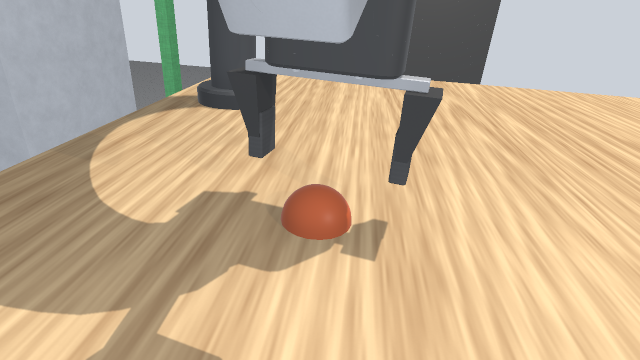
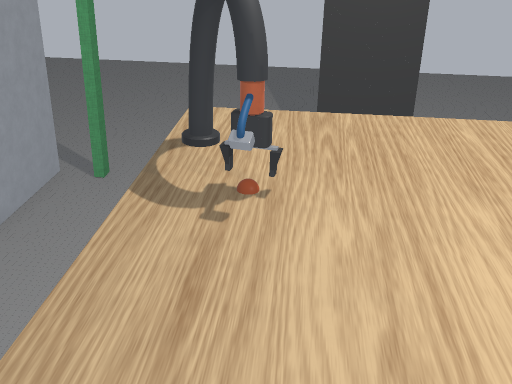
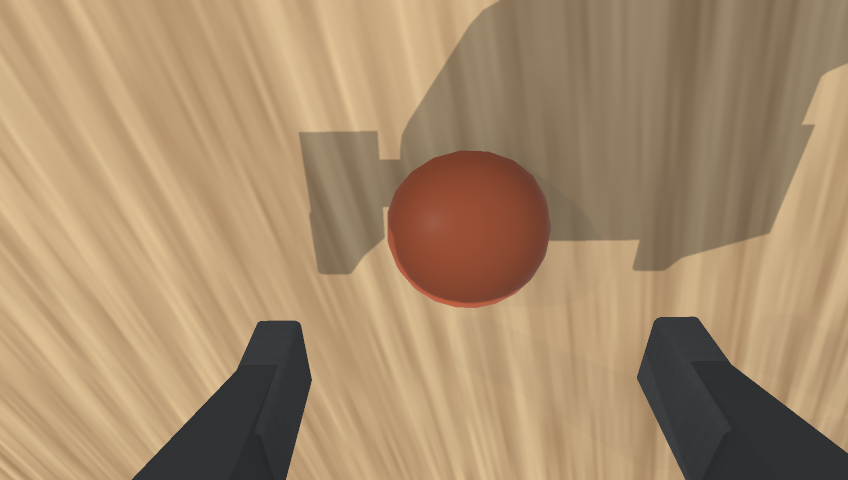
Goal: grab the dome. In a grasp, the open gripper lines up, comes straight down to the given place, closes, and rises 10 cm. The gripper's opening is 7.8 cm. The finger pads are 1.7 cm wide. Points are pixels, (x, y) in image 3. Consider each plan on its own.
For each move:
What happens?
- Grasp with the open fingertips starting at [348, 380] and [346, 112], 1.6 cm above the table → The fingers miss it, and close on air.
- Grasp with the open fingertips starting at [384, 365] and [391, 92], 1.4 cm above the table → It slips out as the fingers close.
